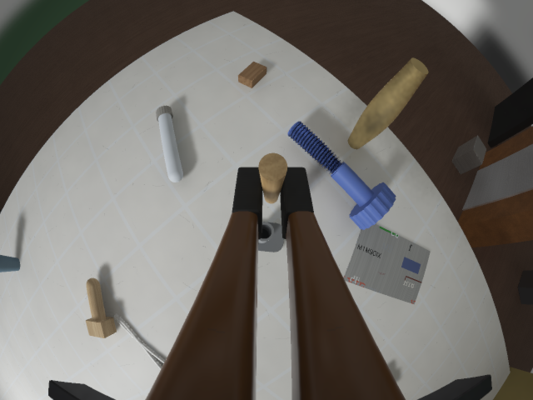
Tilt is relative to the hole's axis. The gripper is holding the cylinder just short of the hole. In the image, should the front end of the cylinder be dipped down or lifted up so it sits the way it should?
down

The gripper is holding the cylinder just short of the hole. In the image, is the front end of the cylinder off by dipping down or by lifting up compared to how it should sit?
up

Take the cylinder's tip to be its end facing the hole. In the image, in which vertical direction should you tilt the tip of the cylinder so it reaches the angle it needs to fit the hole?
Down

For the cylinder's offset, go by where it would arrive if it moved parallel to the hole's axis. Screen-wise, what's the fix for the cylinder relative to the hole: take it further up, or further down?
Take it further down on the screen.

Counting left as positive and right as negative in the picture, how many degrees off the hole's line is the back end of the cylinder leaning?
4°

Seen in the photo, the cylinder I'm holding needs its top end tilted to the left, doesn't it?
No

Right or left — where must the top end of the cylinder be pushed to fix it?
It must be pushed to the right.

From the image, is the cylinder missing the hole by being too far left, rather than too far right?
No
